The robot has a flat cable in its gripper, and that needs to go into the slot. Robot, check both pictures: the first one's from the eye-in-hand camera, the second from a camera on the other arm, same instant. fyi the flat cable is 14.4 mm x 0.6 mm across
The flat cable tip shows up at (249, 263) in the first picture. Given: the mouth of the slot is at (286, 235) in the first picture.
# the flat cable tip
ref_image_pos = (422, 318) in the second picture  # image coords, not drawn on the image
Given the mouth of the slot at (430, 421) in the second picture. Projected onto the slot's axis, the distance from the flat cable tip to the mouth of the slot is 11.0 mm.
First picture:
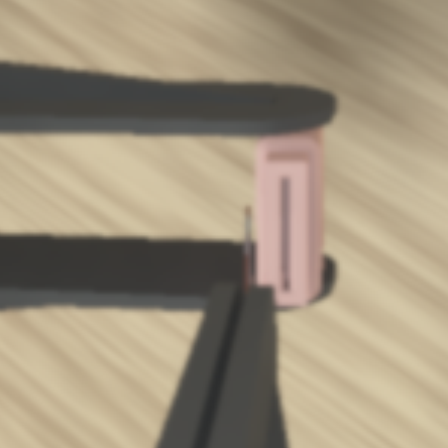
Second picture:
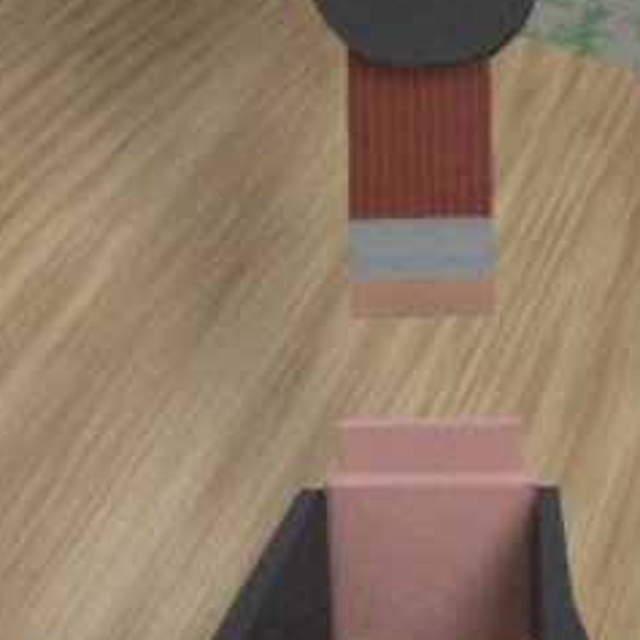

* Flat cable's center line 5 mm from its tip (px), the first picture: (249, 279)
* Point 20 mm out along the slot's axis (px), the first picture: (277, 293)
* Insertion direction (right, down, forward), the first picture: [0.05, -0.42, 0.91]
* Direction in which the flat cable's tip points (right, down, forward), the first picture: [-0.02, -0.42, 0.91]
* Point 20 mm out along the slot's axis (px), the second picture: (425, 228)
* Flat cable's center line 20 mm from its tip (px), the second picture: (419, 120)
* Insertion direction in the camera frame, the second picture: [0.03, 0.97, 0.25]
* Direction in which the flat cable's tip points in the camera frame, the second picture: [0.02, 0.98, 0.18]
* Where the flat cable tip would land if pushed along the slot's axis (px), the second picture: (425, 427)
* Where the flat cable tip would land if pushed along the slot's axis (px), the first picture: (256, 233)

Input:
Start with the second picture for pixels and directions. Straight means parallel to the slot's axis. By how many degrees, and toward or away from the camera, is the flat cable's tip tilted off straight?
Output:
4 degrees, toward the camera.

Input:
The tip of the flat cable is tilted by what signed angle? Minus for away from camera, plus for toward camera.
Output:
+4°

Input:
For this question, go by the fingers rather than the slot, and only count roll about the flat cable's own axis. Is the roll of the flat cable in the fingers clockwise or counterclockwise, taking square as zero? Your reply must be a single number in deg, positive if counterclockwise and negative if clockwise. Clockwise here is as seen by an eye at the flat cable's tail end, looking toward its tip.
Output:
0

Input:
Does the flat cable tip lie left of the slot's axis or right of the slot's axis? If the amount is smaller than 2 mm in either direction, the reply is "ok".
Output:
ok

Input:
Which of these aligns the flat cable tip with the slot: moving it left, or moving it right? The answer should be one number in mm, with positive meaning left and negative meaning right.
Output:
-0.5

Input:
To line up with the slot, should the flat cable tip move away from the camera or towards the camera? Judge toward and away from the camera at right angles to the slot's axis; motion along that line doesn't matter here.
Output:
Away

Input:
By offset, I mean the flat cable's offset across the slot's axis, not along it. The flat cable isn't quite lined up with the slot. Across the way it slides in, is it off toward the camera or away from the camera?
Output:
toward
